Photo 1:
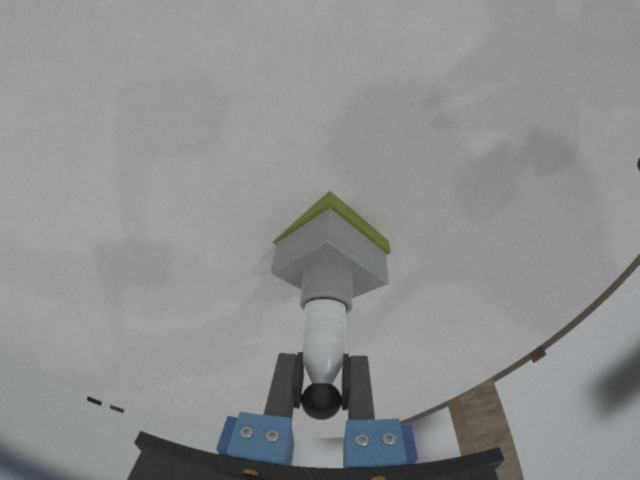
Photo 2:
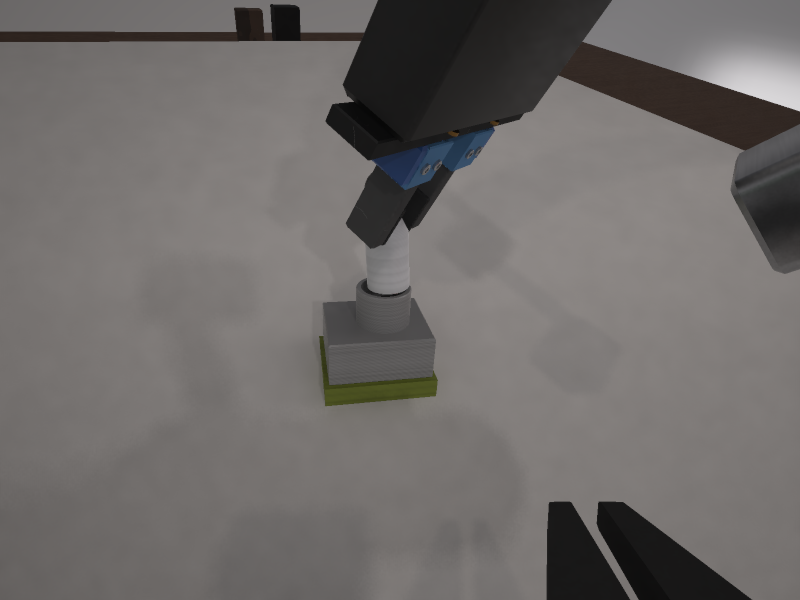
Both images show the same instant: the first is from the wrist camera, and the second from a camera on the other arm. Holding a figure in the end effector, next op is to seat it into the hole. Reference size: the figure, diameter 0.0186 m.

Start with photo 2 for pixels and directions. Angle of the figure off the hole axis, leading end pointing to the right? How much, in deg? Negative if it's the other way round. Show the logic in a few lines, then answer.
Leading end at (388, 286)
10 mm back along its center line: (387, 264)
If it were straight, that would be at (389, 265)
The difference has a component of 1.7 px to the left
At about 2.32 px/mm, that's 1.7 / 2.32 = 0.7 mm
Its back end leans asin(0.7 / 10) = 4° that way, so its leading end points to the right
=> +4
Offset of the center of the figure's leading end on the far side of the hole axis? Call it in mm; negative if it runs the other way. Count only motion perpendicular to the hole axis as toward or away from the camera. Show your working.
Photo 2: leading end at (388, 286), hole at (383, 286)
Photo 1: leading end at (325, 306), hole at (326, 307)
Let g be the gap along the axis, d the offset away from photo 2's camera, and s the offset to the right in photo 2
s ≈ 2.0 mm
In photo 2 it looks 0.3 mm out along the axis: 0.9 g + 0.43 d = 0.3
In photo 1 it looks -0.4 mm across the axis (right is positive): -0.83 d - 0.56 s = -0.4
Solving: g = 0.7 mm, d = -0.9 mm
=> -0.9
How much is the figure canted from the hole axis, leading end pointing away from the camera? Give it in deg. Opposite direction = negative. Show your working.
Leading end at (388, 286)
10 mm back along its center line: (387, 264)
If it were straight, that would be at (389, 265)
The difference has a component of 0.2 px further from the camera
At about 0.89 px/mm, that's 0.2 / 0.89 = 0.2 mm
Its back end leans asin(0.2 / 10) = 1° that way, so its leading end points nearer to the camera
=> -1
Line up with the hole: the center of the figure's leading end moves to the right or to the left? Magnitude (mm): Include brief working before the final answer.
Leading end at (388, 286), hole at (383, 286)
Gap along the axis ≈ 0.8 mm
Pushed straight in, it lands at (388, 287)
Its miss has a component of 4.5 px to the right
Scale that way ≈ 2.26 px/mm
Offset = 4.5 / 2.26 = 2.0 mm
=> Left, 2.0 mm
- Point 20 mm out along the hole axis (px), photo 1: (323, 348)
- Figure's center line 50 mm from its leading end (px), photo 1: (320, 418)
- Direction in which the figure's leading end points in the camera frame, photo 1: [0.04, -0.81, 0.59]
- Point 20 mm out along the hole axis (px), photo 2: (385, 244)
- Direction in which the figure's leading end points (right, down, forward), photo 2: [0.02, 0.90, 0.43]
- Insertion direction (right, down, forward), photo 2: [-0.05, 0.89, 0.45]
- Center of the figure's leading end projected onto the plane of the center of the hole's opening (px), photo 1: (325, 305)
